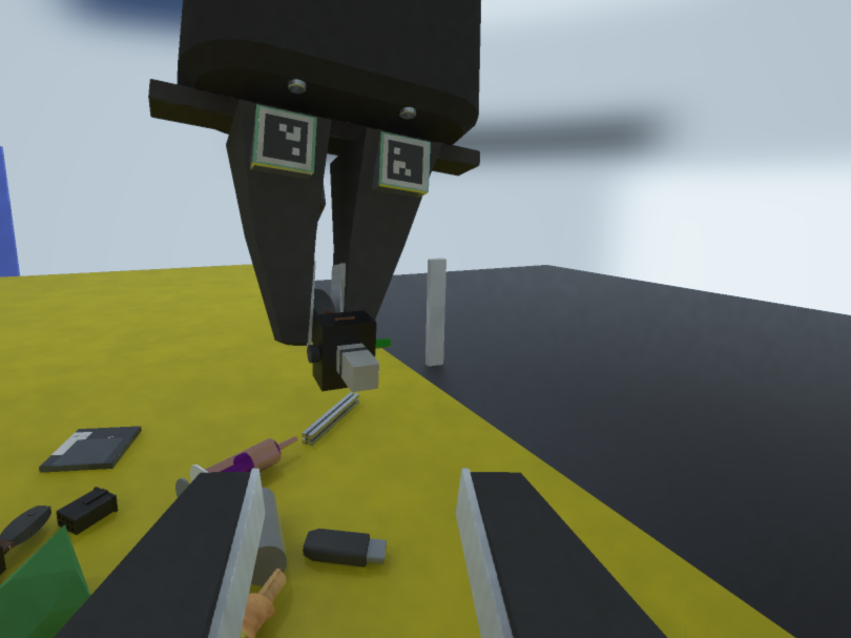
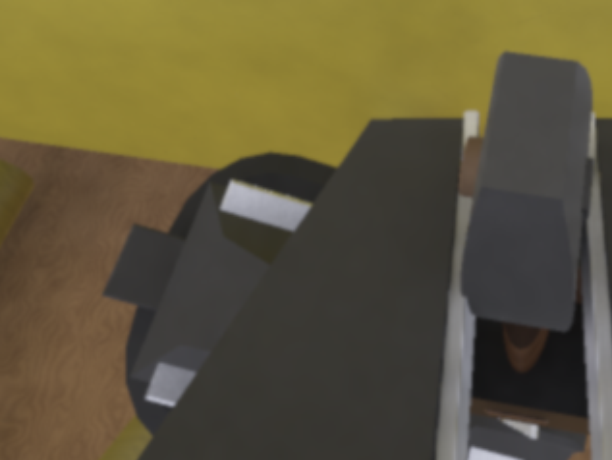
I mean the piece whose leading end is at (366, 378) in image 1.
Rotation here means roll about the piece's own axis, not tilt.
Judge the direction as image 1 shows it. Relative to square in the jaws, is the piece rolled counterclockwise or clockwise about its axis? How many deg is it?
counterclockwise, 8°
